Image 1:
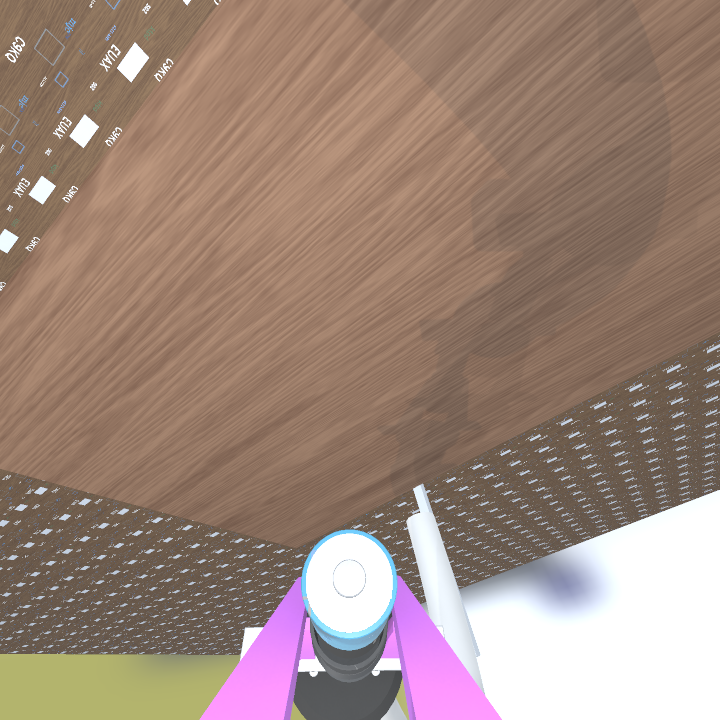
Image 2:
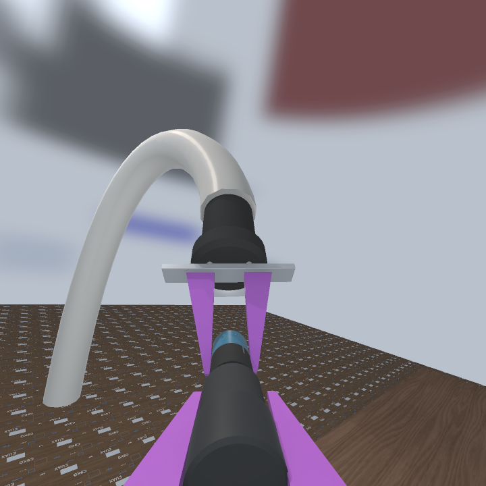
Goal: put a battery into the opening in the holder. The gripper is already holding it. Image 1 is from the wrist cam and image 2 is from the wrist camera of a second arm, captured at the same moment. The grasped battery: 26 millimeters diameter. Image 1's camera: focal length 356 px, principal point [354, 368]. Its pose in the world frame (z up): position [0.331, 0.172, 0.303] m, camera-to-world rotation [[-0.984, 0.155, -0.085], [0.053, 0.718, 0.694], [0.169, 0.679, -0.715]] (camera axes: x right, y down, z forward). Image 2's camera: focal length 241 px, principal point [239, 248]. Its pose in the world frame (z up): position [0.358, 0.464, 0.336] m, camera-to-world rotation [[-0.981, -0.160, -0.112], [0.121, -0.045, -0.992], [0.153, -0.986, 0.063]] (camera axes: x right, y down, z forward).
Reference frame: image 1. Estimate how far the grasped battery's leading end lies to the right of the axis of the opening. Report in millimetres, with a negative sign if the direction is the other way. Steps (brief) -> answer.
Tip at [349, 613], opening at [348, 619]
Gap along the axis ≈ 7.5 mm
Pushed straight in, it lands at [349, 617]
Its miss has a component of 0.6 px right
Scale that way ≈ 2.59 px/mm
Offset = 0.6 / 2.59 = 0.2 mm
Final answer: 0.2
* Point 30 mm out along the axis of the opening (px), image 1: [348, 603]
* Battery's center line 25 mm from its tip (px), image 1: [349, 599]
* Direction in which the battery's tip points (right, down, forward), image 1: [-0.01, 0.69, 0.73]
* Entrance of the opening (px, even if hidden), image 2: [232, 391]
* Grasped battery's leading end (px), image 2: [232, 384]
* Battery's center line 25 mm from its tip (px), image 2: [230, 363]
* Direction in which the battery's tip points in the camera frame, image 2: [0.06, 0.00, -1.00]
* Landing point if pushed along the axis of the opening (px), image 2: [232, 392]
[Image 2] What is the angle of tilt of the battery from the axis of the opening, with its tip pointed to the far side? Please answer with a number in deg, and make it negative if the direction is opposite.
0
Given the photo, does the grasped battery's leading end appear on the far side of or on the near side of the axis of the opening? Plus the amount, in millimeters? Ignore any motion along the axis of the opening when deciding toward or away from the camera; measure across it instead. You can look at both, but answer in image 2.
Far side, 0.6 mm
